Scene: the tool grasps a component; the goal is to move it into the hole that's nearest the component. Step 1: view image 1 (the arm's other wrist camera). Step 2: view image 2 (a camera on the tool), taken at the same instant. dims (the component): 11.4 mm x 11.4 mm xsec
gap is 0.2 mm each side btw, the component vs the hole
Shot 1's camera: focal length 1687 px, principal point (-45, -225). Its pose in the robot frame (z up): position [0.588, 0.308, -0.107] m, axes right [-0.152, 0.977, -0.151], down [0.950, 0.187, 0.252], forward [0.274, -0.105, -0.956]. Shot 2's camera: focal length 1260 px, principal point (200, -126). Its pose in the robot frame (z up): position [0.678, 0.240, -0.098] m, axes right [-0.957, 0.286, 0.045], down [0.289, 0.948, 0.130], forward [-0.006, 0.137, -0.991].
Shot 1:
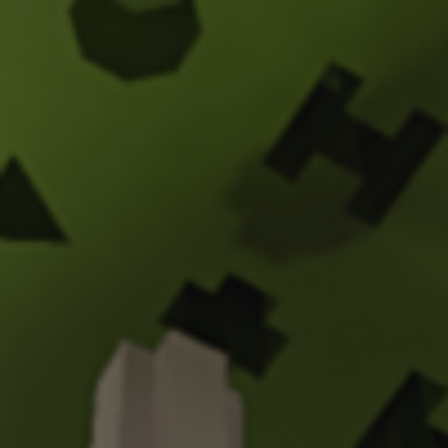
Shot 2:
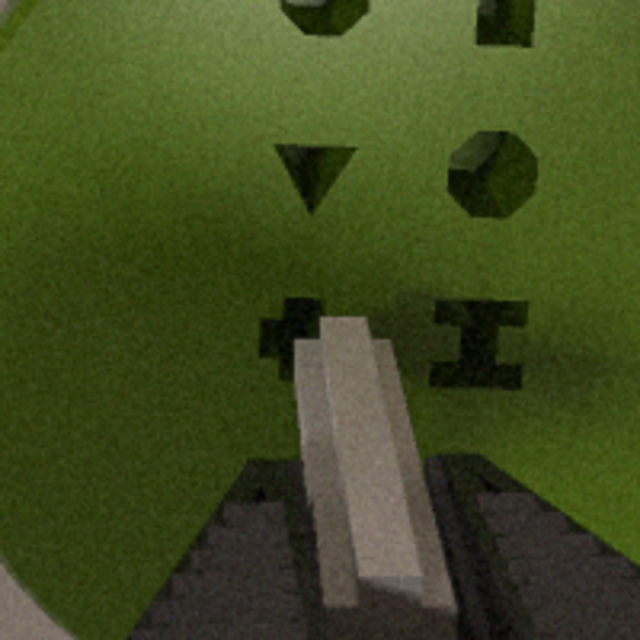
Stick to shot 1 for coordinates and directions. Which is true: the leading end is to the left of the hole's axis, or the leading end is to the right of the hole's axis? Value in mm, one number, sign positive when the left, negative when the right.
+5
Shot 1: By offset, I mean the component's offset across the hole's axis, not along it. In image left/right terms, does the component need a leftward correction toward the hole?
No
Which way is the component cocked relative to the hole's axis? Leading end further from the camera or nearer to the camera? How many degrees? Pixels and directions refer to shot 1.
4.3° nearer
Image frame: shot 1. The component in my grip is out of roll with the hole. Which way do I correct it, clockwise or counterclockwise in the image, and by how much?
Clockwise, by 3.6°.
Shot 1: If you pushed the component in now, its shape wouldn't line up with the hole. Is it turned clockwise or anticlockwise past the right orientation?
It's turned anticlockwise past it.
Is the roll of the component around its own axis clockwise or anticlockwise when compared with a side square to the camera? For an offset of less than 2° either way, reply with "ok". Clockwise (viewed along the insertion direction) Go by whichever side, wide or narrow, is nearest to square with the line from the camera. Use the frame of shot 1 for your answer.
Clockwise
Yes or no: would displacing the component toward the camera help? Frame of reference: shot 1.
No
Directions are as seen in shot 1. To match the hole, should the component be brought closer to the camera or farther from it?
Farther
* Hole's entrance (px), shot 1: (224, 330)
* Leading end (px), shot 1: (168, 389)
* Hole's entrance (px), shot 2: (303, 340)
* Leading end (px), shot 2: (342, 360)
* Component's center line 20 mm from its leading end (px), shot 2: (360, 465)
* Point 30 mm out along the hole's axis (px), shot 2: (337, 473)
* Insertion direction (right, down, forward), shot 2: [-0.05, -0.13, 0.99]
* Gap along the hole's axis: 18 mm
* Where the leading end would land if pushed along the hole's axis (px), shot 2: (321, 292)
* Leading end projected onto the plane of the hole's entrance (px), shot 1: (174, 281)
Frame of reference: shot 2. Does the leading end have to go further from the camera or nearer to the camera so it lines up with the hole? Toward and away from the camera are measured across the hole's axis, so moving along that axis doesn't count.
Further
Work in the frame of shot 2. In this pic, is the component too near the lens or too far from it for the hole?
Too near
